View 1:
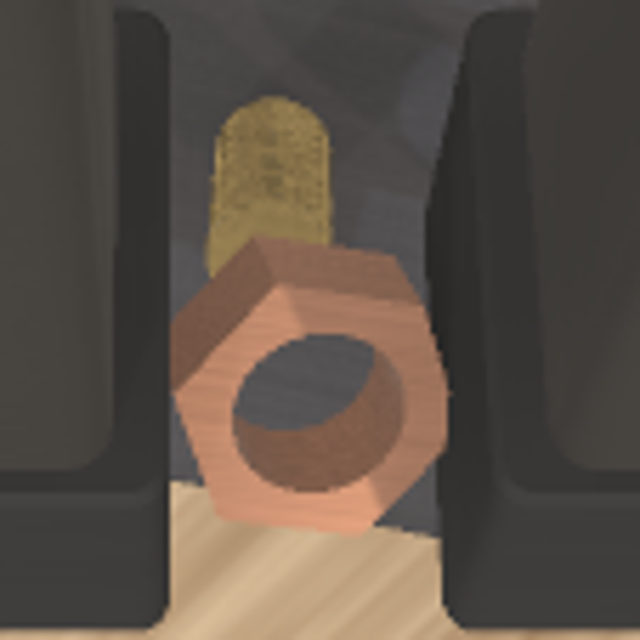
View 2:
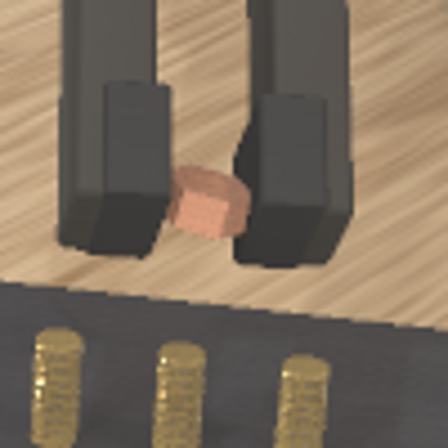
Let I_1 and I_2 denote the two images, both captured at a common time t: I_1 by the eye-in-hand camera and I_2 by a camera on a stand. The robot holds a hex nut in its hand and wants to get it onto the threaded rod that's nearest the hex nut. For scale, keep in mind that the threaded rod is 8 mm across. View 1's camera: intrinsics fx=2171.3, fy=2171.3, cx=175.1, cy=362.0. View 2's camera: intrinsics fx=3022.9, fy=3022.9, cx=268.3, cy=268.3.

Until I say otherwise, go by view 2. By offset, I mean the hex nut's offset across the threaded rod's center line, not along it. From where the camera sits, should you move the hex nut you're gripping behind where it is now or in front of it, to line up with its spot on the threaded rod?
In front

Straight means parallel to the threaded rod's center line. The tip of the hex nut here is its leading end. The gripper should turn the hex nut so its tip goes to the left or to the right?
So the tip goes to the right.

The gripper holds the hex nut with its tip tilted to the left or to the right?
The tip is tilted to the left.

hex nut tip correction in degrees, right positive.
11

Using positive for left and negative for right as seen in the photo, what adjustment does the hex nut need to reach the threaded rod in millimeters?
+1.0 mm
